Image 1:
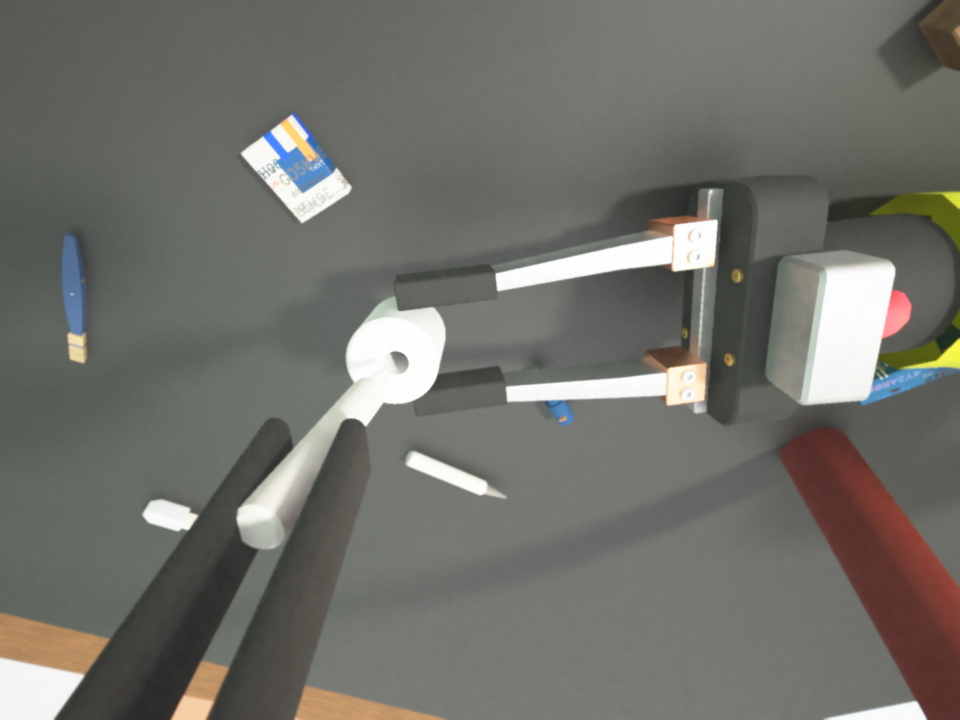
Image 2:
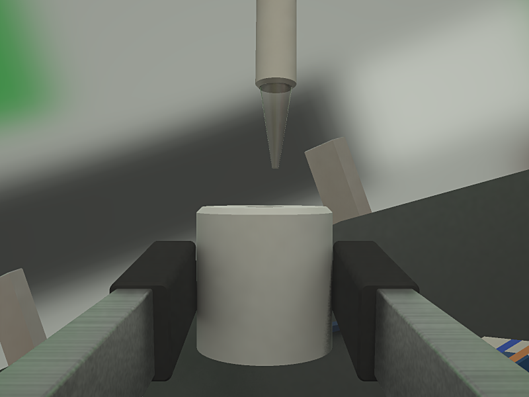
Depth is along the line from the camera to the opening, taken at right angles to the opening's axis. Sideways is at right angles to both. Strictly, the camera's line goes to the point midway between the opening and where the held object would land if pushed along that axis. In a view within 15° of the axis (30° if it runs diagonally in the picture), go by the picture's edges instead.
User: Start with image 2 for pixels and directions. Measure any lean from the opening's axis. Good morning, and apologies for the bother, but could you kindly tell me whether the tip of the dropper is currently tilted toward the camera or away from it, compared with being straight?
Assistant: Toward
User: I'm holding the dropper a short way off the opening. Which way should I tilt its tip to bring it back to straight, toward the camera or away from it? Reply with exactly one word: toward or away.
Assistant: away
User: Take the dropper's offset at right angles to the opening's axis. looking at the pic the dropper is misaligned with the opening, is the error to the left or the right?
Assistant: to the right
